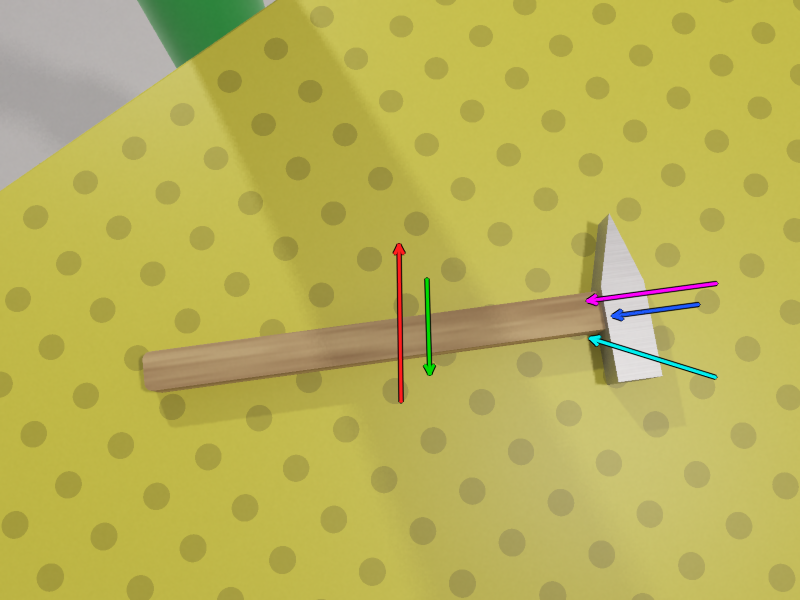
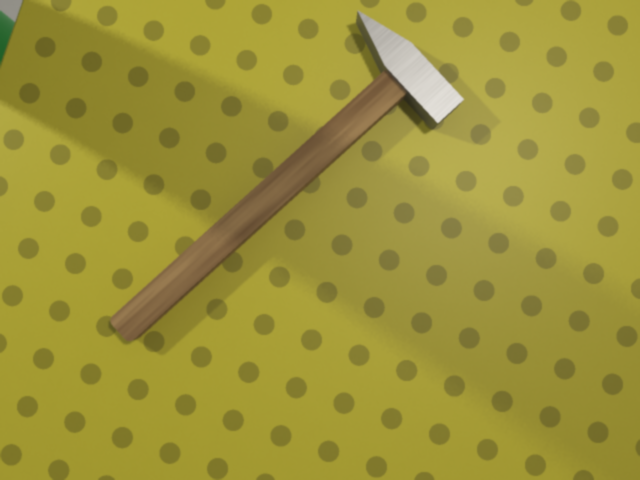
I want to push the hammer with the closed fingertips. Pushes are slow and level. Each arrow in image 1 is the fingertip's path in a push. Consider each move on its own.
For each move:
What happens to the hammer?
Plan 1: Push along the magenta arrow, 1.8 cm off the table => It slides, and turns counterclockwise by about 5° (seen from above).
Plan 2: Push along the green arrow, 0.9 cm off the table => It slides, and turns counterclockwise by about 20° (seen from above).
